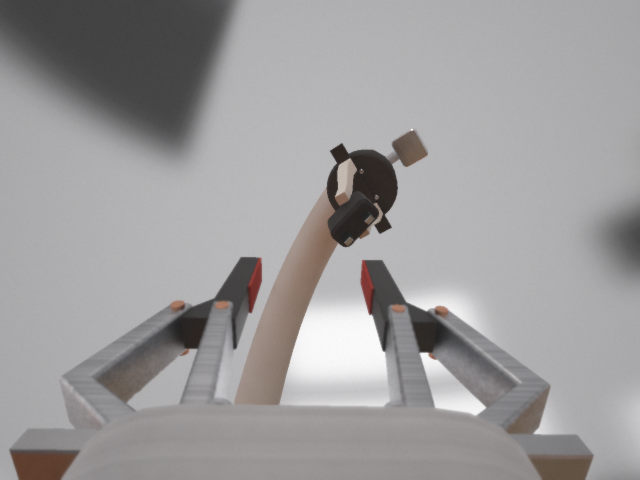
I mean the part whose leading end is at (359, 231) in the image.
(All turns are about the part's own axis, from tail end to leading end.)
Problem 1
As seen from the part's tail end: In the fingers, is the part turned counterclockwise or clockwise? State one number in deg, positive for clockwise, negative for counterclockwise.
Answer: 16.2
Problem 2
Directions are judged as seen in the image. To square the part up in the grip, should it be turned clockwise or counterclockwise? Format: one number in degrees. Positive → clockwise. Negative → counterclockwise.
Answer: 16.2
